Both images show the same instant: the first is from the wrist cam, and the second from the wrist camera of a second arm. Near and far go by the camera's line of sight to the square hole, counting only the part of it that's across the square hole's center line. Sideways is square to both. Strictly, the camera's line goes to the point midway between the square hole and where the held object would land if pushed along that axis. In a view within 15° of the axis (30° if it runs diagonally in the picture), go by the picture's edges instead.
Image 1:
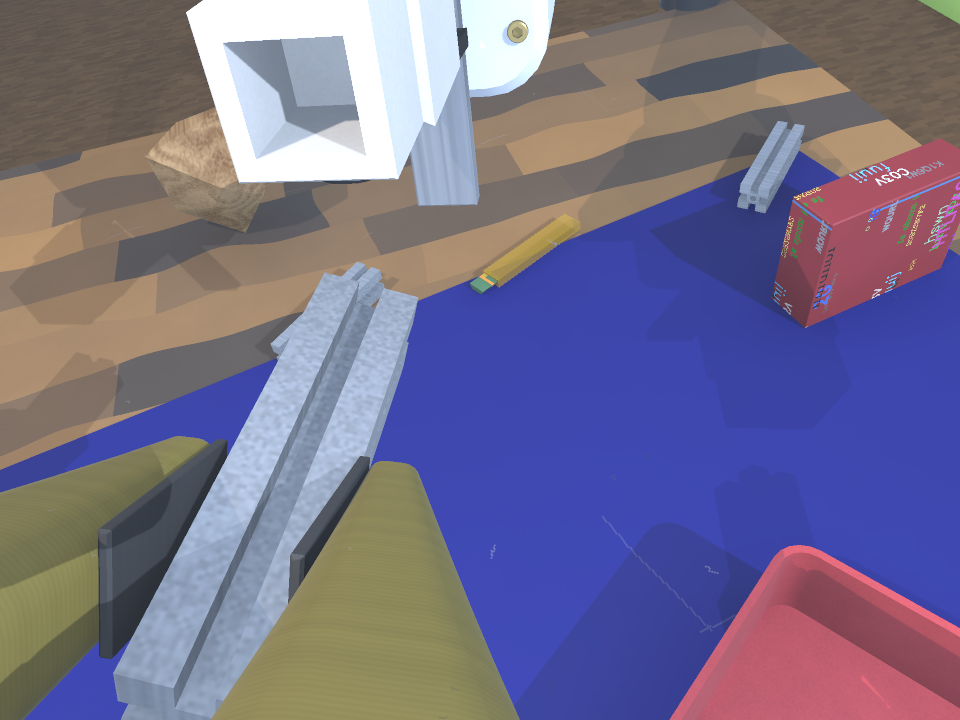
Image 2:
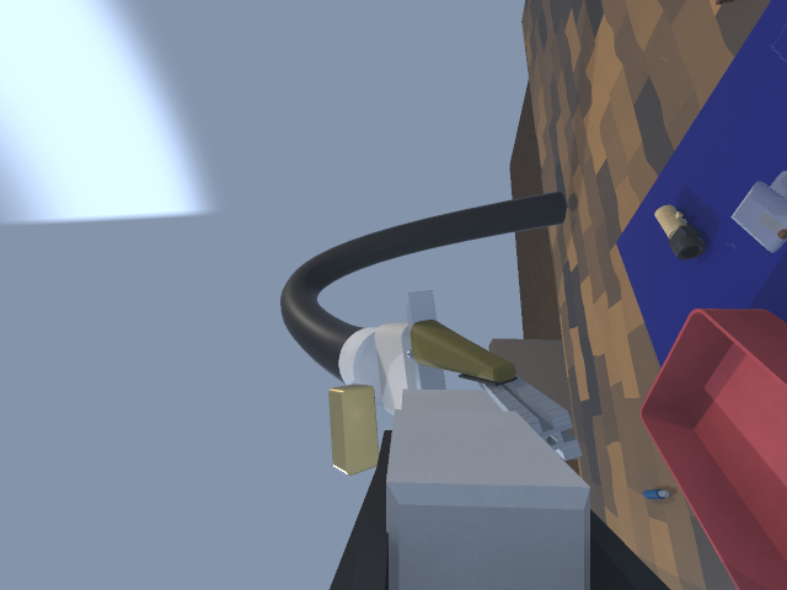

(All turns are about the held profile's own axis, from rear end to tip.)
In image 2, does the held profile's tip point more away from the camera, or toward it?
toward
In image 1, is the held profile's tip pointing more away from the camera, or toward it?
away
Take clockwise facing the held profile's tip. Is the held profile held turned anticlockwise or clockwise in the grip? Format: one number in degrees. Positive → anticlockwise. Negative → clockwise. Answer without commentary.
10
